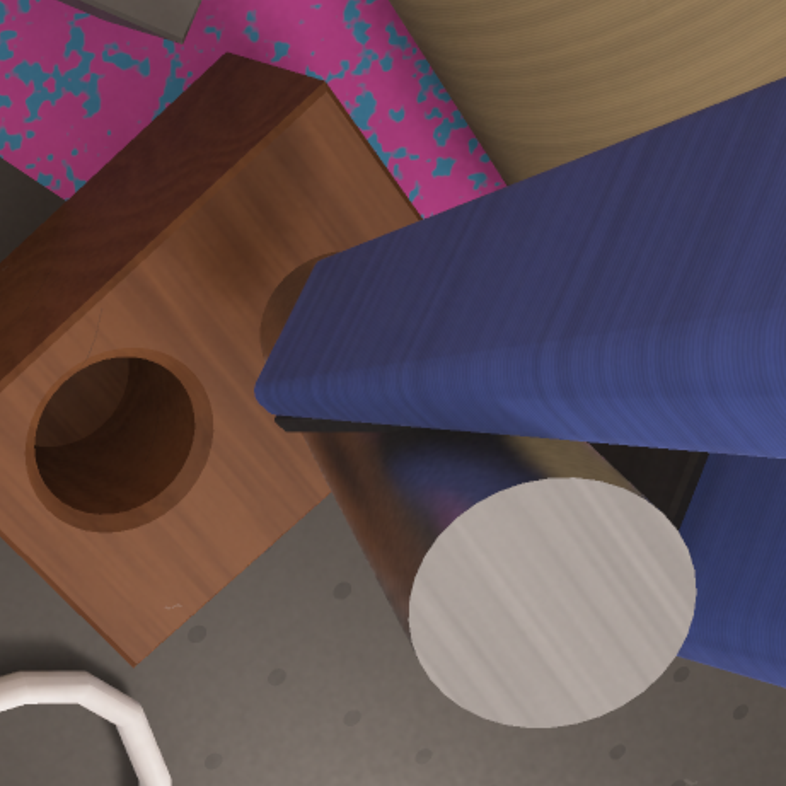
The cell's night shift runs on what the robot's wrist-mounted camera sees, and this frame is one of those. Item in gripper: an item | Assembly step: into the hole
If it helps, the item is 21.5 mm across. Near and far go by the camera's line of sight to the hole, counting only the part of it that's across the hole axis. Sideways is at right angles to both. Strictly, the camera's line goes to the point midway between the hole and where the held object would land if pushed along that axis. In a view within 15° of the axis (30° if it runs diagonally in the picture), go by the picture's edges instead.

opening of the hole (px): (120, 442)
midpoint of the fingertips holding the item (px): (395, 434)
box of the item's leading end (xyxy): [260, 250, 427, 408]
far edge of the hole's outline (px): (178, 485)
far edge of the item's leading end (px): (401, 383)
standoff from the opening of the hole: 9.8 mm
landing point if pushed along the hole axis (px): (308, 309)
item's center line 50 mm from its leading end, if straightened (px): (589, 480)
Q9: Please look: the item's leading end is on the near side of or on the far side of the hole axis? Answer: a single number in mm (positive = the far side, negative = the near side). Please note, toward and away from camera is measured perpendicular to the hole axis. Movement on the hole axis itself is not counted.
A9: 9.6
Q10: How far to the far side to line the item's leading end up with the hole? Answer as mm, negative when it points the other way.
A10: -9.6
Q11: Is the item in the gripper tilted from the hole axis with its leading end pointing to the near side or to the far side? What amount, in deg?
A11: far side, 16 degrees
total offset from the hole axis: 31.4 mm
